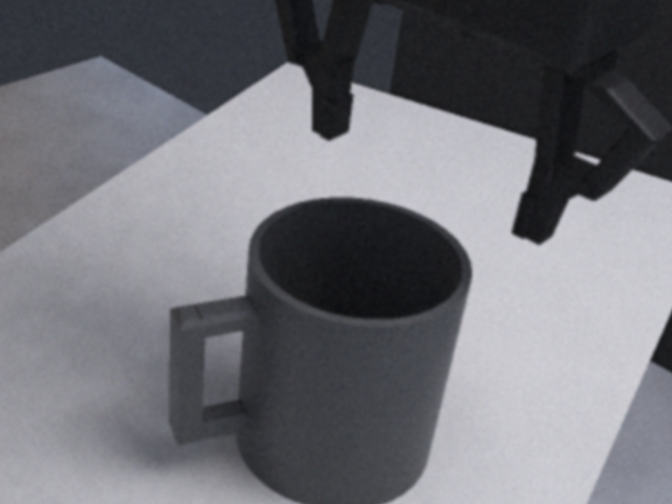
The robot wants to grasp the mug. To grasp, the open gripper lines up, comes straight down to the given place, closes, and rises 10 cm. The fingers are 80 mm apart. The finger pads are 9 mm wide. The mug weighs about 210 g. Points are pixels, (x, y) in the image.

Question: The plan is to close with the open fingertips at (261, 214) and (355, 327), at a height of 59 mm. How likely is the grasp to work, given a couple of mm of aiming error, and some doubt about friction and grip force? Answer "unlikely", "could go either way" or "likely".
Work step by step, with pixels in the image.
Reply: Way in: clear.
The fingers overlap it by 29 mm from their tips.
Width at the pads: 3 mm
Once gripped, the pads press on it head-on.
Weight: about 210 g
Center of mass: (328, 368), 37 mm horizontally from the middle of where it's gripped
The pads can hold that.
Answer: likely
